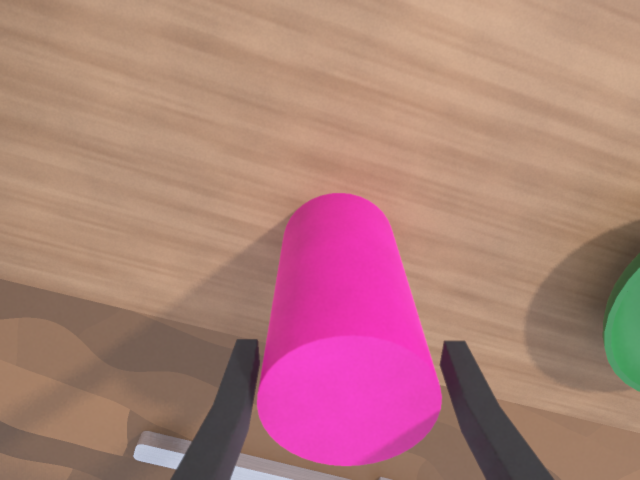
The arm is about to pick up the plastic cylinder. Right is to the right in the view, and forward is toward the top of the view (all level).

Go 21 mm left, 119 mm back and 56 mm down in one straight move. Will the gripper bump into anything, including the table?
No
